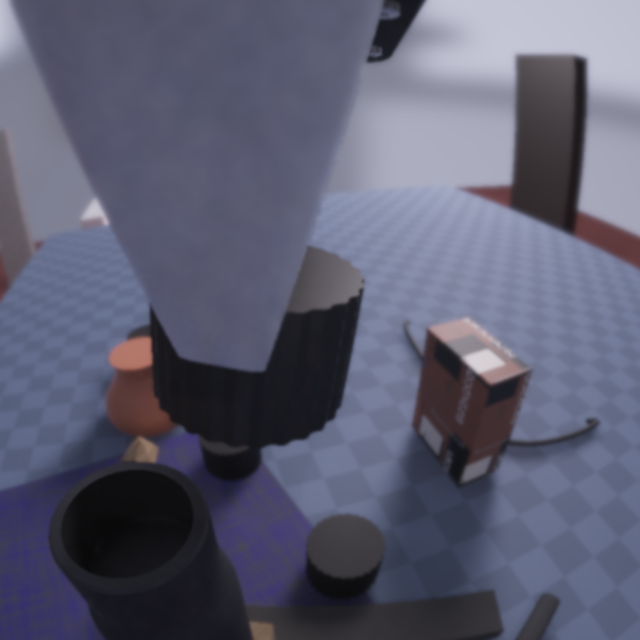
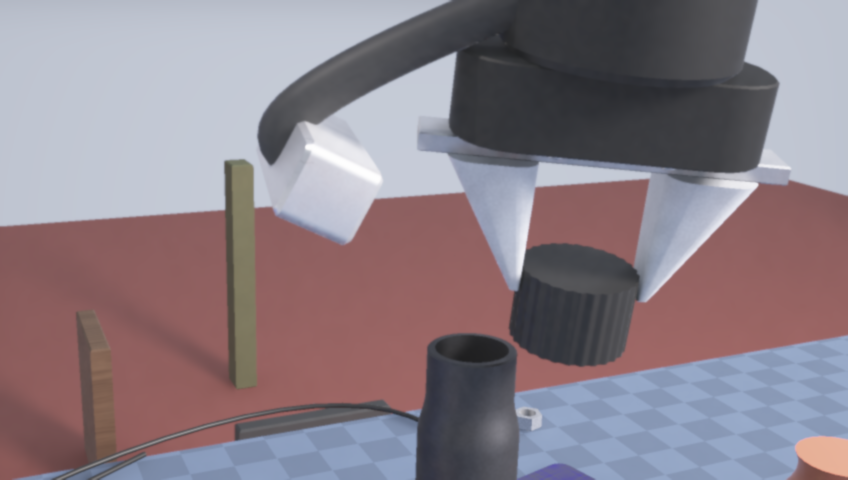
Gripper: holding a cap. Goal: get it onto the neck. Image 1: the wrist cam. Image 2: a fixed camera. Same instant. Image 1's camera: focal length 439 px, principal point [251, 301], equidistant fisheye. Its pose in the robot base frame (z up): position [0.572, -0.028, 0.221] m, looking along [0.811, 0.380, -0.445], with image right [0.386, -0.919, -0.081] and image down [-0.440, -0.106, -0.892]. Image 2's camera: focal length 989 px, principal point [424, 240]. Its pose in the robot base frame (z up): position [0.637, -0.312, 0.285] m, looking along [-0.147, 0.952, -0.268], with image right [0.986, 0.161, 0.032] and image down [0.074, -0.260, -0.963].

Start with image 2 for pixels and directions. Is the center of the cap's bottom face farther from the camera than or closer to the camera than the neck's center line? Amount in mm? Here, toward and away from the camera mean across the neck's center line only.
Closer, 14.2 mm
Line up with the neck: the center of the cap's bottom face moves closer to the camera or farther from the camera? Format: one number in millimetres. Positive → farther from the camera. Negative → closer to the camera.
14.2
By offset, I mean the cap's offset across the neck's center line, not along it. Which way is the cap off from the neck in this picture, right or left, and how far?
Right, 32.4 mm
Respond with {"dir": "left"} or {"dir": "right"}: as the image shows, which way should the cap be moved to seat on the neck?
{"dir": "left"}
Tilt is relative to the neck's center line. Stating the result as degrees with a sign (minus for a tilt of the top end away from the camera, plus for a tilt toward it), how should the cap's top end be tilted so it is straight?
-7.1°
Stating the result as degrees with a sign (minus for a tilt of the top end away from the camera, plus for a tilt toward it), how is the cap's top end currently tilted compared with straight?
+7.1°
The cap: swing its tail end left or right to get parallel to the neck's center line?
Left
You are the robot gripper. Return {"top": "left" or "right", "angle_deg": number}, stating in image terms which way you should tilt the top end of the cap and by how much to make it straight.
{"top": "left", "angle_deg": 4.9}
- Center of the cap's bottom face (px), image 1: [248, 383]
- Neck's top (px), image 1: [125, 519]
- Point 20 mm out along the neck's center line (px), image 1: [93, 447]
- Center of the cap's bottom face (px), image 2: [566, 336]
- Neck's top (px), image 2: [472, 348]
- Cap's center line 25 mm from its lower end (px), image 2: [578, 269]
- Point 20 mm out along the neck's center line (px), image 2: [474, 295]
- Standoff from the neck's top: 12.4 mm
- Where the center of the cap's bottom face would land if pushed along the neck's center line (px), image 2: [564, 370]
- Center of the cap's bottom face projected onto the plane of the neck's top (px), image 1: [253, 426]
